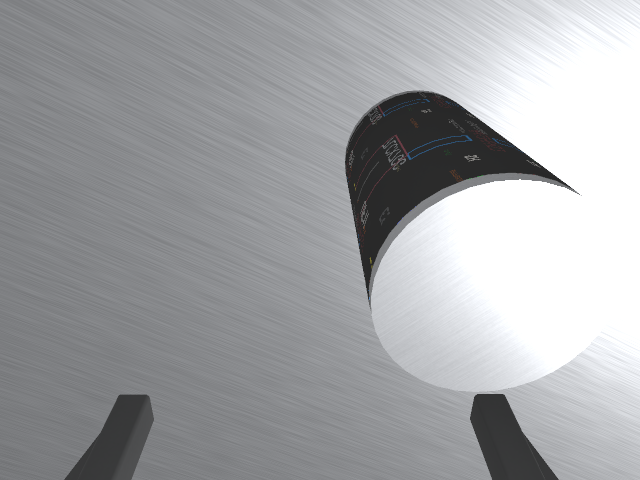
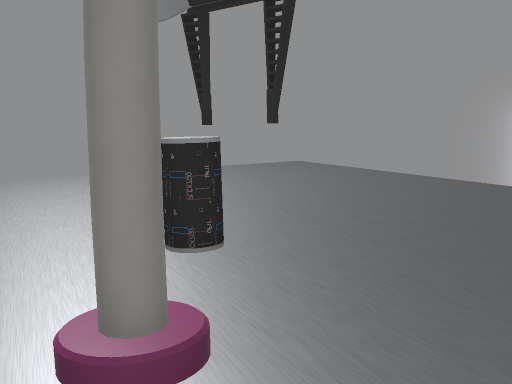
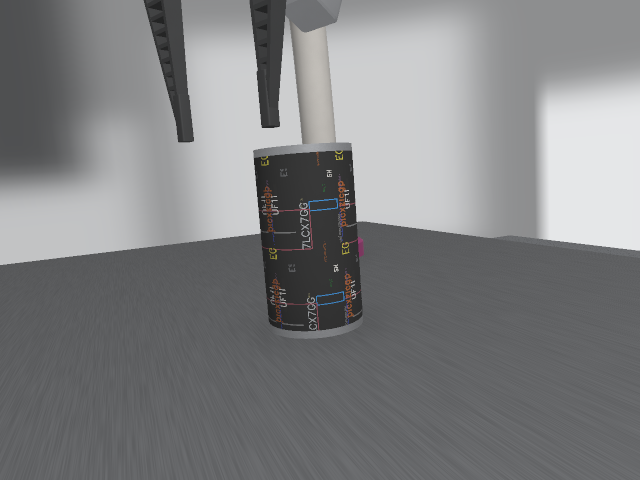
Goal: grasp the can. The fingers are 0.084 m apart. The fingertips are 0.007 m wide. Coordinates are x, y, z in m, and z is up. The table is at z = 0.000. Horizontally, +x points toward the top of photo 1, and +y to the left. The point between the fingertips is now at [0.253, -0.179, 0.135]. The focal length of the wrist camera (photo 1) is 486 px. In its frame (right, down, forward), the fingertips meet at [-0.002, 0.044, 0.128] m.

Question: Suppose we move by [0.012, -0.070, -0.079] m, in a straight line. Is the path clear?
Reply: No.

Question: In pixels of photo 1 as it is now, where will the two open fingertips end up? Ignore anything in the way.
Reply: [384, 233] and [593, 234]

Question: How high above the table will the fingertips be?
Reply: 0.056 m

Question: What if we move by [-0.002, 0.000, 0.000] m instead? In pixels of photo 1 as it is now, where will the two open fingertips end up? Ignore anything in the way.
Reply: [153, 412] and [470, 411]

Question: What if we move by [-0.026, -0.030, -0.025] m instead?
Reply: [277, 408] and [528, 408]
